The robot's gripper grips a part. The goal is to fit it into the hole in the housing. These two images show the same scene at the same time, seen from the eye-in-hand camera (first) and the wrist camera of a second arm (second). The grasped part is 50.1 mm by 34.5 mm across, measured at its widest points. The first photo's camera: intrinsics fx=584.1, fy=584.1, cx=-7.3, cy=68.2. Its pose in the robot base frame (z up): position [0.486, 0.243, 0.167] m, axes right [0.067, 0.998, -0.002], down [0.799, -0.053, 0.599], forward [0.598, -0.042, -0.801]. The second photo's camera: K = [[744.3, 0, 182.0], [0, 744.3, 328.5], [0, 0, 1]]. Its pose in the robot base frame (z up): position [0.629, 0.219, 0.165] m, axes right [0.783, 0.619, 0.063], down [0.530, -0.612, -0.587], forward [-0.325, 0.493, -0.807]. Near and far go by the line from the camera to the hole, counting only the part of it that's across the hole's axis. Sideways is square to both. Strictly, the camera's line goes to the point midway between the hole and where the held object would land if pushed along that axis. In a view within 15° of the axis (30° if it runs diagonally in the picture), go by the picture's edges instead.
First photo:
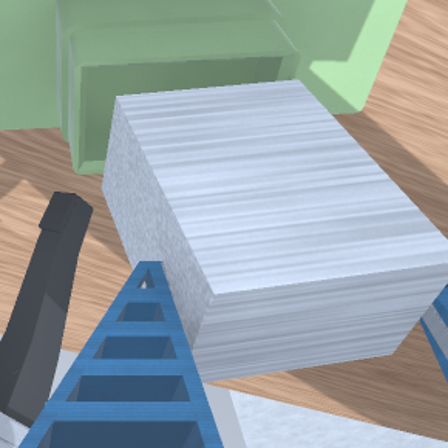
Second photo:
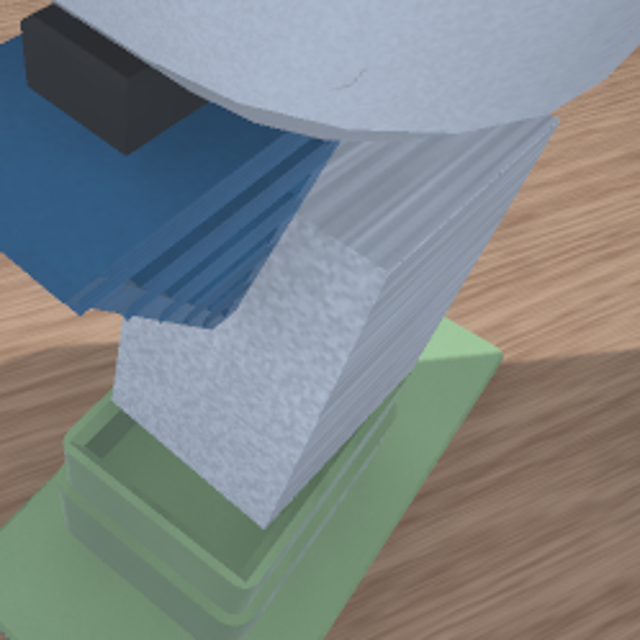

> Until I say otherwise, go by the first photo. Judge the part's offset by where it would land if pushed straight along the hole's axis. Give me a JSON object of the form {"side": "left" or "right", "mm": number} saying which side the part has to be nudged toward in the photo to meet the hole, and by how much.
{"side": "left", "mm": 2}

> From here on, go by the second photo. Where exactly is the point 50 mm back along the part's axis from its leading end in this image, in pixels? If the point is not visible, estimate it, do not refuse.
[356, 162]

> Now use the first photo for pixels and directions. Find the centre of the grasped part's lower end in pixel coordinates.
[195, 135]

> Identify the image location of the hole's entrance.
[178, 117]

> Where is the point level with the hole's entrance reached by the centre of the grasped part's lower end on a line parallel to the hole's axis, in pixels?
[190, 123]

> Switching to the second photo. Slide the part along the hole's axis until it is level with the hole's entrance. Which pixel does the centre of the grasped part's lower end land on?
[266, 397]

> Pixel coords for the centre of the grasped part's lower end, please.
[271, 384]

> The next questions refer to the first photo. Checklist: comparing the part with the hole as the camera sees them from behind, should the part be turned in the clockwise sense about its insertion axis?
No

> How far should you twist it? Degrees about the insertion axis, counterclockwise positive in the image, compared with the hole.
+3.8

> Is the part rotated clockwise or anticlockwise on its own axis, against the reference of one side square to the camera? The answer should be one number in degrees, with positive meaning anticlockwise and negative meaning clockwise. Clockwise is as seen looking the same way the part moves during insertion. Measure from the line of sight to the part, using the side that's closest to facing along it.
-33.1

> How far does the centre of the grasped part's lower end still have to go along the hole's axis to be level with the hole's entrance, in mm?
5 mm

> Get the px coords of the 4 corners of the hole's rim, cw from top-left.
[88, 71], [285, 61], [257, 158], [84, 166]

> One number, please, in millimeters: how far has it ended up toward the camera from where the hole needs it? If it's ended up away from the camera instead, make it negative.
-4 mm

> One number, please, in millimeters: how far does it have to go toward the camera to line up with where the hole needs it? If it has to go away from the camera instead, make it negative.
+4 mm

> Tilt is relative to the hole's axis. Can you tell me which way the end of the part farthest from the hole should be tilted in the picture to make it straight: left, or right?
Left

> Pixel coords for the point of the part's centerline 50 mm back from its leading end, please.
[294, 297]

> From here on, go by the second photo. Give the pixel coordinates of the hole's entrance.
[245, 403]

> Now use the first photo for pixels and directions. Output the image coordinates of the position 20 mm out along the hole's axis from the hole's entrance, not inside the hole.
[197, 169]

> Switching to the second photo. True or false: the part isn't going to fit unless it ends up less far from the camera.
True

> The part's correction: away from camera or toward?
Toward the camera.
